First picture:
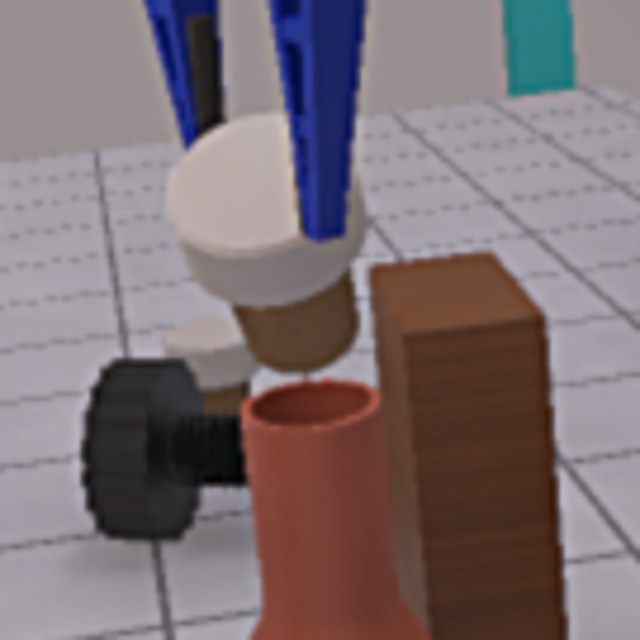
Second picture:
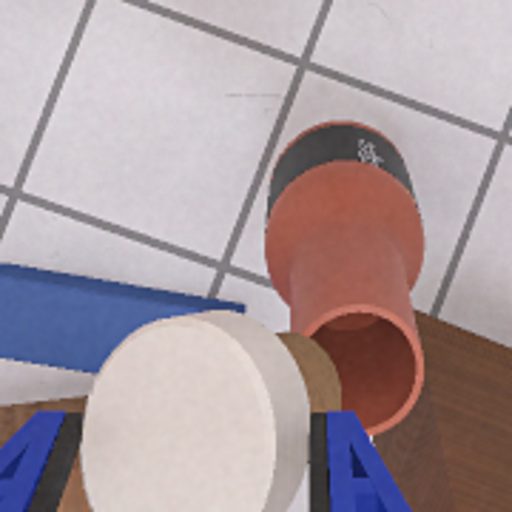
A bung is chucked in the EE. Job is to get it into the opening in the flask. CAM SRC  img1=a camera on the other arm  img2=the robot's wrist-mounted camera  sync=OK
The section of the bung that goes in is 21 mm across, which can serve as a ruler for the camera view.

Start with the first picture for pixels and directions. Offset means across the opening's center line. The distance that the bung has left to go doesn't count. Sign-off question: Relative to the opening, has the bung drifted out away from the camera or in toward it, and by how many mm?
In toward the camera, 14.0 mm

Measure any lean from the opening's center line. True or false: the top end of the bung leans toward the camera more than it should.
True

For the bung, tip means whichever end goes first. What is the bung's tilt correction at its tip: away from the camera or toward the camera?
The tip needs 32° toward the camera.
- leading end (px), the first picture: [302, 328]
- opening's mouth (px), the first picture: [310, 403]
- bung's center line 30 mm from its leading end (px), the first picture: [266, 204]
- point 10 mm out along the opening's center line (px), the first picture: [305, 348]
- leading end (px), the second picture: [287, 397]
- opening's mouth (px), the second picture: [357, 371]
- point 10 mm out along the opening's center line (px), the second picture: [360, 404]
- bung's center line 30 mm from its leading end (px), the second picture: [192, 434]
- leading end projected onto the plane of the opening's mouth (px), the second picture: [288, 337]
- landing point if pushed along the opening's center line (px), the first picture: [313, 433]
